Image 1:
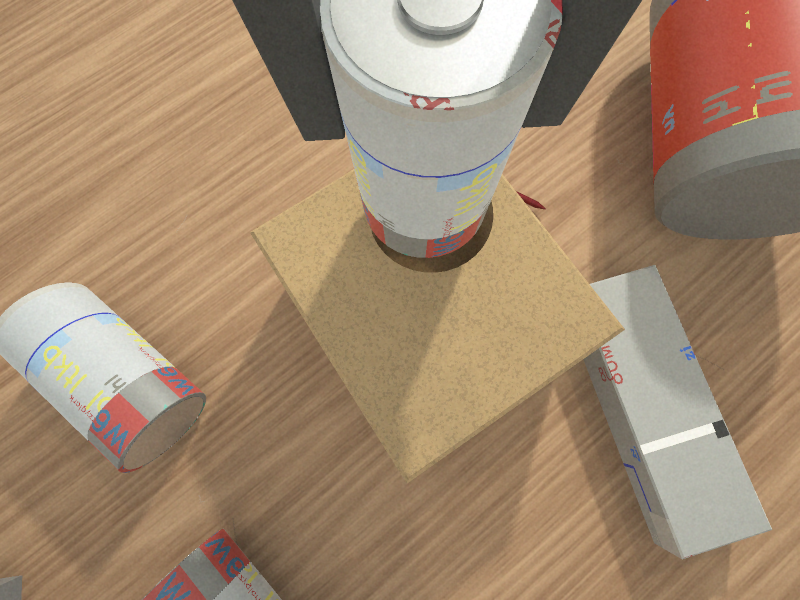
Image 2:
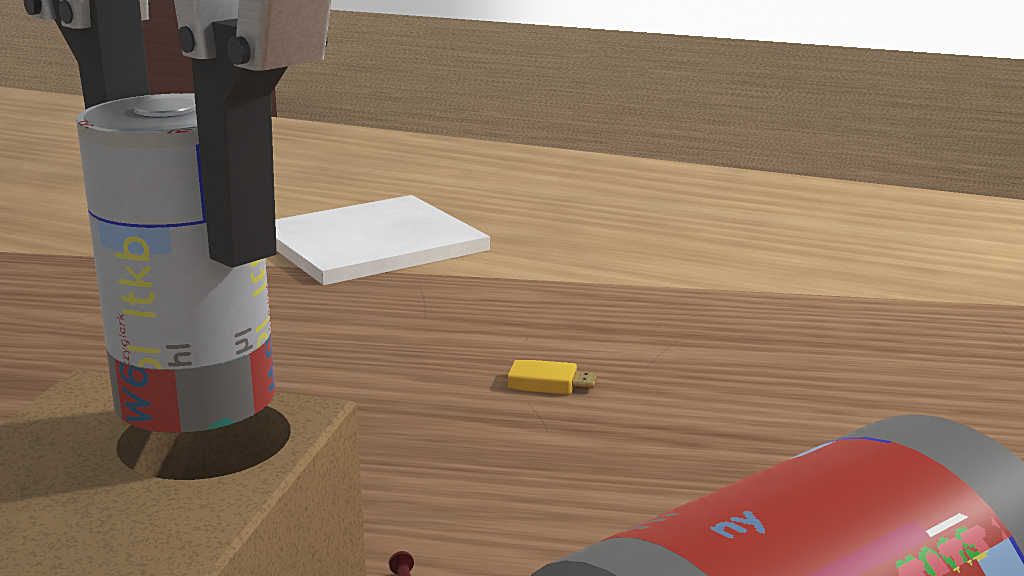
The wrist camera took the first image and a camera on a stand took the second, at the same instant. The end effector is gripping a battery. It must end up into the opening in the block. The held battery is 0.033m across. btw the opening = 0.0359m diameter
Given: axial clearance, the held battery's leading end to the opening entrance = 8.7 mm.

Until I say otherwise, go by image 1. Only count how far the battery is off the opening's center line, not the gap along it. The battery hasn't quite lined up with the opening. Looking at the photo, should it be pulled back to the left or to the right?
It should be pulled back to the right.

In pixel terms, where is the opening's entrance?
(430, 212)

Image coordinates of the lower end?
(424, 199)

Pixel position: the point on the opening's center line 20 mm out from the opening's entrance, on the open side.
(434, 178)

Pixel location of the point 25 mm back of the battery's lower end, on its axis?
(428, 148)

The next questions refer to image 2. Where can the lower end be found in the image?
(195, 396)

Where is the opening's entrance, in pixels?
(204, 437)

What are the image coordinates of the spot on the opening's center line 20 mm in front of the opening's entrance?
(195, 350)

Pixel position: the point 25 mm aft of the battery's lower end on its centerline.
(184, 285)

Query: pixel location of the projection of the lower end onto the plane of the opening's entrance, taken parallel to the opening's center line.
(199, 433)

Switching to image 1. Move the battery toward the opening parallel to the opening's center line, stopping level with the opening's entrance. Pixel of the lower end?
(423, 212)

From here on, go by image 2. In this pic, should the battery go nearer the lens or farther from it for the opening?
Nearer

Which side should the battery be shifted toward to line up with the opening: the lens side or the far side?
the lens side
